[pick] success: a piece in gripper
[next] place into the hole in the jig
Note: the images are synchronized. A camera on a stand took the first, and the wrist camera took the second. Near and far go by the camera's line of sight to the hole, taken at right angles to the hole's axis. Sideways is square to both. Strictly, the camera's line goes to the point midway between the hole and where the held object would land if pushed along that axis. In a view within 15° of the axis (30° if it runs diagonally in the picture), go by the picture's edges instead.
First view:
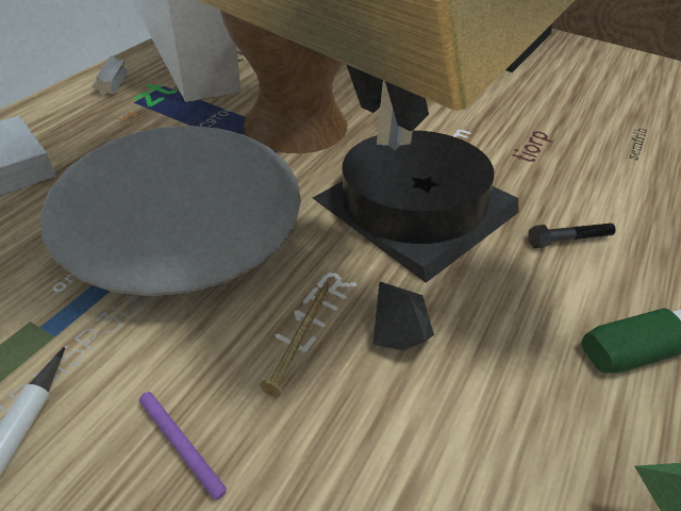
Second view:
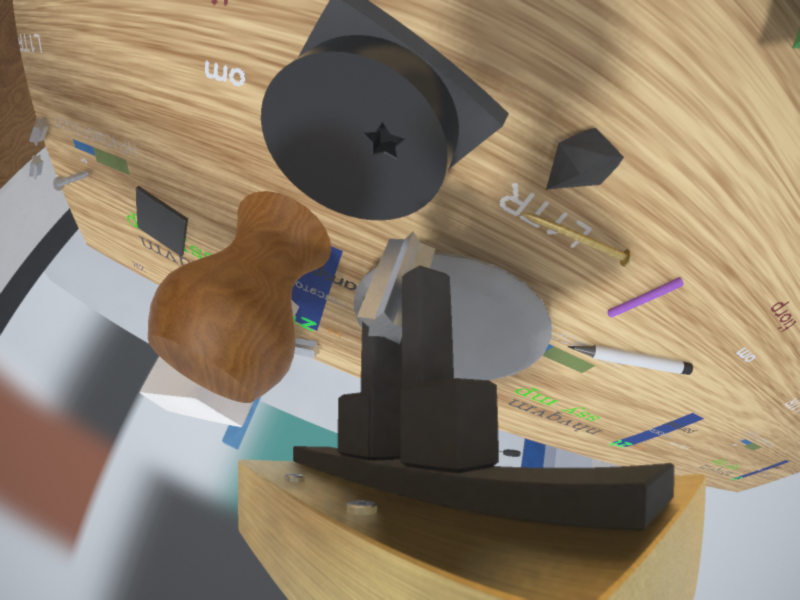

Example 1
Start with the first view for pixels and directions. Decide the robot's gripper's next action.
Tilt the piece's tail end 4° to the left and 3° further from the camera, pivoting on its tip. Twist it 2° anticlockwise, as seen from its tail end. Move the piece 14.0 mm to the right and 18.0 mm further from the camera. Then guide it straight in.
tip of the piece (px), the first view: [392, 141]
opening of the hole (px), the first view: [424, 183]
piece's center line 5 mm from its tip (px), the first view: [394, 129]
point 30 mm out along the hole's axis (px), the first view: [430, 120]
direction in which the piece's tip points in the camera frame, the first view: [-0.04, 0.71, 0.71]
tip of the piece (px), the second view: [411, 248]
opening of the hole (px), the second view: [383, 142]
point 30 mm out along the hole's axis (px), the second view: [344, 201]
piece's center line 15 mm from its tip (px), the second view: [397, 289]
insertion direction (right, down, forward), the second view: [0.32, -0.80, 0.51]
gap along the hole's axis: 29.8 mm
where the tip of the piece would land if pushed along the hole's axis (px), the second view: [438, 184]
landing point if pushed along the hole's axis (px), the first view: [389, 205]
